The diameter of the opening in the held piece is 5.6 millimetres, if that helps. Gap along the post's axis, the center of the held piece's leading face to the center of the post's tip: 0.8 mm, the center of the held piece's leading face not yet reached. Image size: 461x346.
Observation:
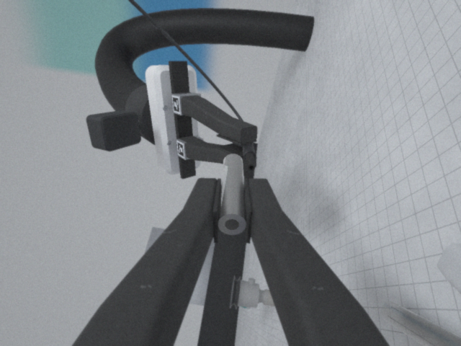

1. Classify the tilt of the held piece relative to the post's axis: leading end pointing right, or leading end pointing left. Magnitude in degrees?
right, 1°
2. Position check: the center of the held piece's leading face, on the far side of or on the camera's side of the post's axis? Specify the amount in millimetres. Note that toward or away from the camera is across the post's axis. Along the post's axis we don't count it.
camera's side, 4.6 mm
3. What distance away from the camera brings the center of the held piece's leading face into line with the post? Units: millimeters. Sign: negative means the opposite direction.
+4.6
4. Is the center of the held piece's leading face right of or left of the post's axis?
left
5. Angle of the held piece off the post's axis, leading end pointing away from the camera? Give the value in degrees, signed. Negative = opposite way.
-7
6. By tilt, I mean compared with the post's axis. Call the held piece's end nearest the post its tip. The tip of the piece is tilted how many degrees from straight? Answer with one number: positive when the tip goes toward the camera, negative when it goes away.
+7°
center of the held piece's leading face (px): (233, 162)
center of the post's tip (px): (251, 167)
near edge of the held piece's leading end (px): (232, 153)
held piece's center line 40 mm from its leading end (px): (232, 208)
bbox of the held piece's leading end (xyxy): [223, 153, 242, 170]
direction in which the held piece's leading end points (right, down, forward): [0.02, -0.52, 0.85]
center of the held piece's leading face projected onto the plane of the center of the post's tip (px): (233, 161)
